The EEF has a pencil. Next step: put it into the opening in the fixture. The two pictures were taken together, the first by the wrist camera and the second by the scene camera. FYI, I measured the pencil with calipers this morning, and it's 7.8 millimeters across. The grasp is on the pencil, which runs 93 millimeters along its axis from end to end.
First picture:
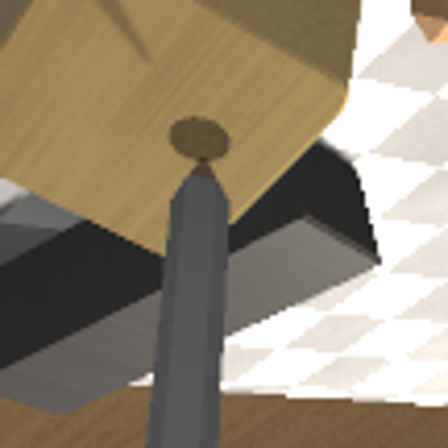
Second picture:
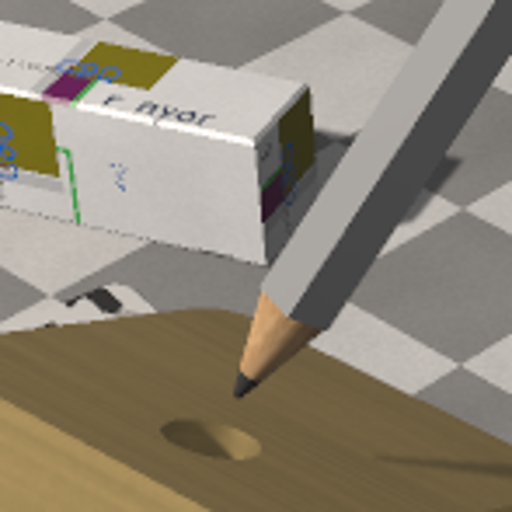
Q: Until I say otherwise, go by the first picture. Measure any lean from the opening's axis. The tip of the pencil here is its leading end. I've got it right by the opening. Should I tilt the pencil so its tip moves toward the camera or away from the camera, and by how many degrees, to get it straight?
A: Tip toward the camera, 20.2°
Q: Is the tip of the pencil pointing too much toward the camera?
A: No
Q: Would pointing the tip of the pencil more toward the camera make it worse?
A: No
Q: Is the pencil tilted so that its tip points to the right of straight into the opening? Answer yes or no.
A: no
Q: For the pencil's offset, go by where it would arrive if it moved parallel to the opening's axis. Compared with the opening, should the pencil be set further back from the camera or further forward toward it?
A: Further back
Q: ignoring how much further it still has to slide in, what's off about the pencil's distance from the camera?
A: it's too close
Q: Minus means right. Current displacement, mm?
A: -1.1 mm
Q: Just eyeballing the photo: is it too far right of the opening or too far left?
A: It's too far right.
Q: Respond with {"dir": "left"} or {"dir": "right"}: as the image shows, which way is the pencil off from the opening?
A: {"dir": "right"}
